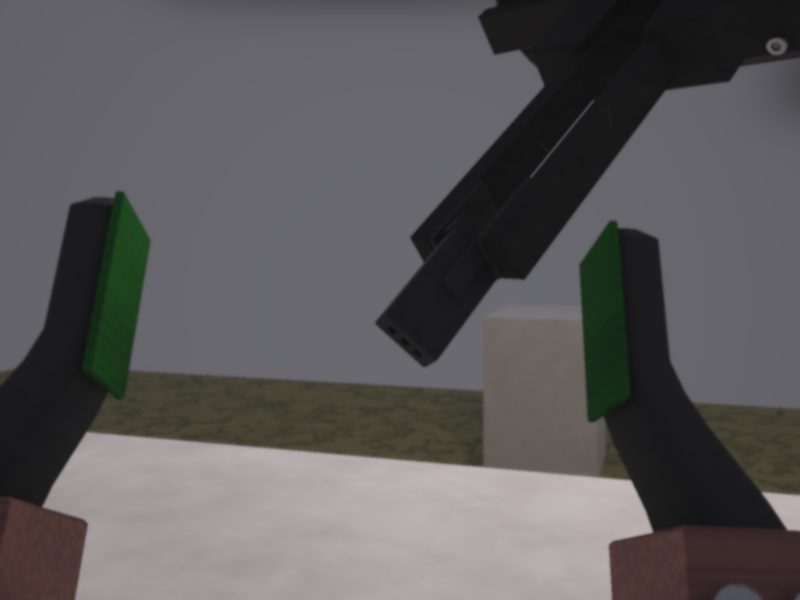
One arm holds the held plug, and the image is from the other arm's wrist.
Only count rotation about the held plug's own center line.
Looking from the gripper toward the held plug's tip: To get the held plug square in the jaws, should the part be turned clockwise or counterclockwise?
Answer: counterclockwise
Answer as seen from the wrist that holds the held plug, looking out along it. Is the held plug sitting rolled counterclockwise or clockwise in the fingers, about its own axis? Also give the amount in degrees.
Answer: 30° clockwise
